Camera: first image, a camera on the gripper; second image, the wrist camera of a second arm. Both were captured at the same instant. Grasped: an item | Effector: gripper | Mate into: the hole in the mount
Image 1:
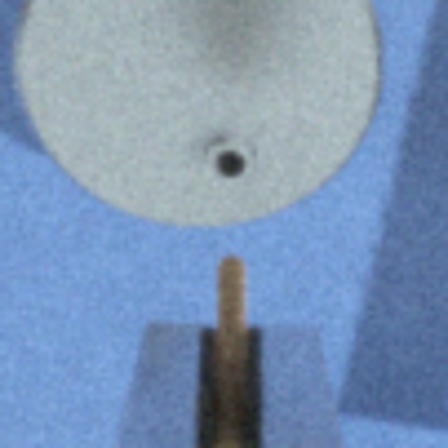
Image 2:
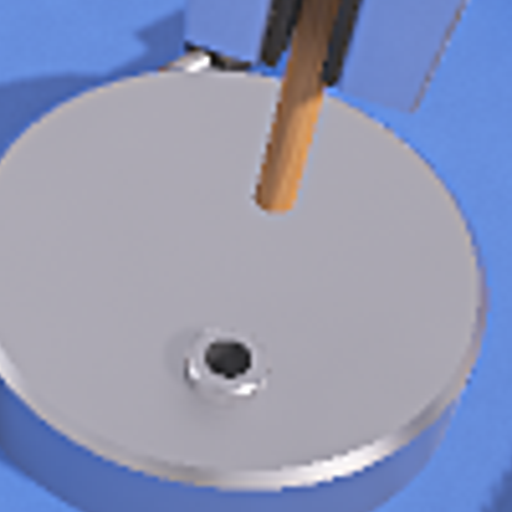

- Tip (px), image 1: (232, 266)
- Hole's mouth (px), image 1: (230, 164)
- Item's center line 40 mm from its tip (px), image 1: (229, 436)
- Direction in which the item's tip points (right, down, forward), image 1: [0.02, -0.51, 0.86]
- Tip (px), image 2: (274, 198)
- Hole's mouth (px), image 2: (228, 358)
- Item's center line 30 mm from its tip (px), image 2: (323, 10)
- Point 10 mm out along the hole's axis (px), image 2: (240, 310)
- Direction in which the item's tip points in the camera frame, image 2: [0.02, 0.55, 0.83]
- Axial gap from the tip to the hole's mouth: 32.2 mm
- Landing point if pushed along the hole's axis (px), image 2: (231, 363)
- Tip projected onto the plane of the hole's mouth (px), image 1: (233, 167)
